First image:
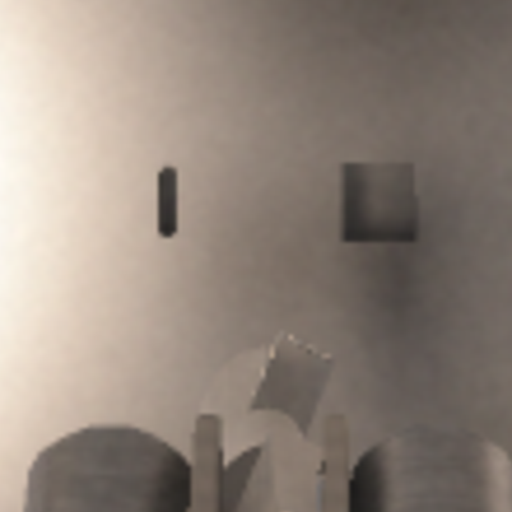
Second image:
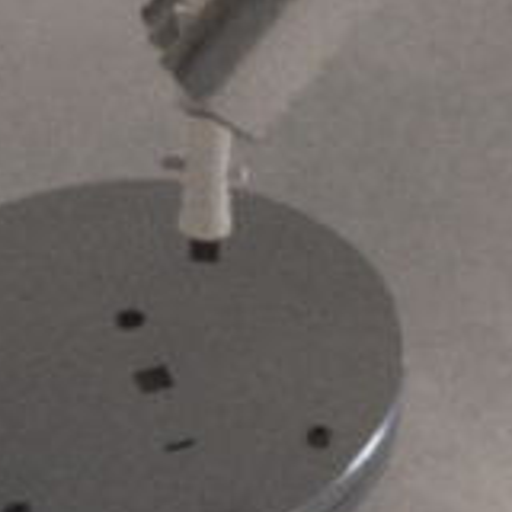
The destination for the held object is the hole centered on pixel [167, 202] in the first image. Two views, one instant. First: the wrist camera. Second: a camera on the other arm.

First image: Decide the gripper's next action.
Tilt the held object's rear end 3.7 deg left and 5.4 deg up in the image, pivoting on its leading end. Roll it 24.0 deg counterclockwise, as seen from its rear end. Shift the held object 7.4 mm left and 7.7 mm up in the image. Then push it straight in.

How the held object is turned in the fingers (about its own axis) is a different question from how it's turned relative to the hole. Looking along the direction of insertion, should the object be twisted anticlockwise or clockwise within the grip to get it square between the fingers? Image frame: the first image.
anticlockwise

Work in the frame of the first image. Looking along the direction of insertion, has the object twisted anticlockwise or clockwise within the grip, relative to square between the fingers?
clockwise
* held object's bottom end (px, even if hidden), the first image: [252, 385]
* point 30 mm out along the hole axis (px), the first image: [132, 254]
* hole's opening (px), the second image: [179, 445]
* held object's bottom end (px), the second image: [204, 260]
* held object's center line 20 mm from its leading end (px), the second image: [206, 136]
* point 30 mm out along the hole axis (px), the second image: [164, 294]
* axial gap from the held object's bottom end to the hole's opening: 28.2 mm
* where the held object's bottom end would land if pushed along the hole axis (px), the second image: [214, 401]
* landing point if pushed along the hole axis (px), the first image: [268, 315]

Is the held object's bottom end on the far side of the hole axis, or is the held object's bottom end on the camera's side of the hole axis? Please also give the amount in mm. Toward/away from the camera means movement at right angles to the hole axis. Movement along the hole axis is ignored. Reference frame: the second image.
far side, 8.9 mm

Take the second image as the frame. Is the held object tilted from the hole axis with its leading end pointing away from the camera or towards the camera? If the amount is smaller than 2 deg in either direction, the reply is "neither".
towards
